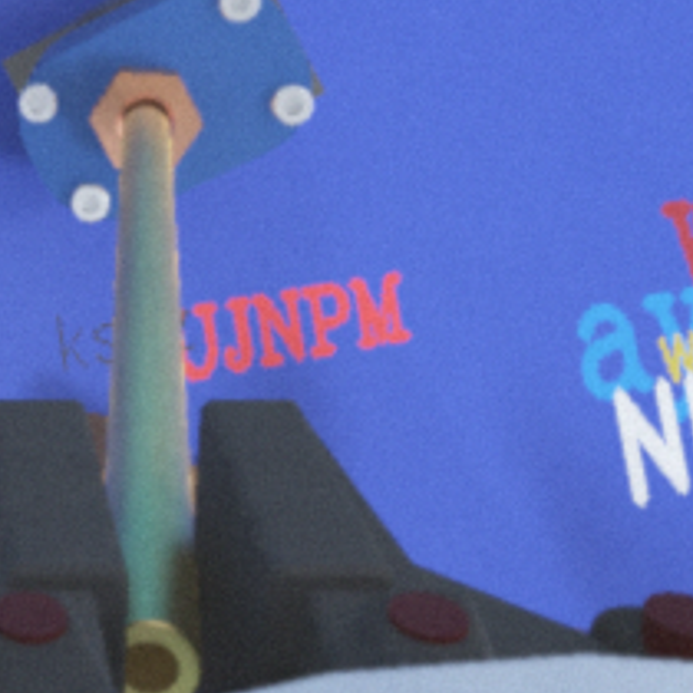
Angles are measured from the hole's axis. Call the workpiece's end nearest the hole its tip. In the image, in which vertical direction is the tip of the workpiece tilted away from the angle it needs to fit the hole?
Up
